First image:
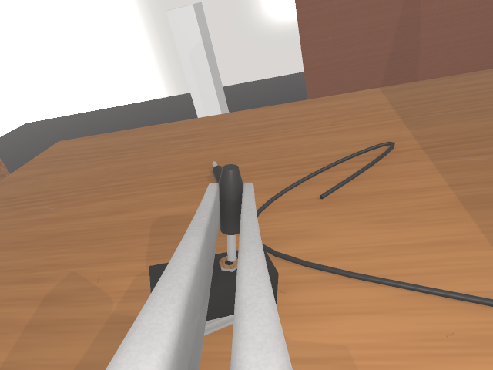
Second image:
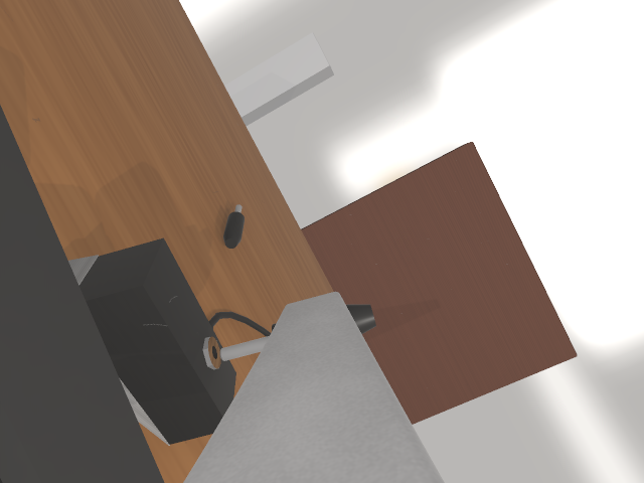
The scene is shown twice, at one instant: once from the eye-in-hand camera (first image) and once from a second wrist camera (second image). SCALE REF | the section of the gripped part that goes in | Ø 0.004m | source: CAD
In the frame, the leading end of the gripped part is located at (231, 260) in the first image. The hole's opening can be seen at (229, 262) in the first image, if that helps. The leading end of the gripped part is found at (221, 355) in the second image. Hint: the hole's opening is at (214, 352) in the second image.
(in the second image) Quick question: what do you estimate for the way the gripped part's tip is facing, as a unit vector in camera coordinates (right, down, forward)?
[-0.96, 0.26, 0.05]
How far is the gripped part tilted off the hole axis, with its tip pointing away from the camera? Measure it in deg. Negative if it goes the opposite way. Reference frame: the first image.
0
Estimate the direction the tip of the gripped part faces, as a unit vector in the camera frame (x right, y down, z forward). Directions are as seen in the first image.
[-0.02, 0.90, 0.44]
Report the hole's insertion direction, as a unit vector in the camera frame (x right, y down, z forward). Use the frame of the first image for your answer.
[-0.02, 0.90, 0.44]
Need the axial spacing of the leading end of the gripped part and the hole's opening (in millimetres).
2 mm
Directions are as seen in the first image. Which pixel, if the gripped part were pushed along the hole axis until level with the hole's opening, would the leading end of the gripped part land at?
(231, 263)
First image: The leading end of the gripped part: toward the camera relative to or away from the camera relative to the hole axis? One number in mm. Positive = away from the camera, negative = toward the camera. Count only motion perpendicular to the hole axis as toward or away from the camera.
-1
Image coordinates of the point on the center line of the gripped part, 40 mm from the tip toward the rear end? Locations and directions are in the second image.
(345, 322)
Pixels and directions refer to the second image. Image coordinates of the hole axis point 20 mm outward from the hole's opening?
(276, 336)
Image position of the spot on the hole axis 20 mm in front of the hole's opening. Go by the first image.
(228, 227)
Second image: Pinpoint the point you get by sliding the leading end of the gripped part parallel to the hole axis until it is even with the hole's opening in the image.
(215, 356)
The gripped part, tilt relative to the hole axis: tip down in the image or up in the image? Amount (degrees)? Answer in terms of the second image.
0°
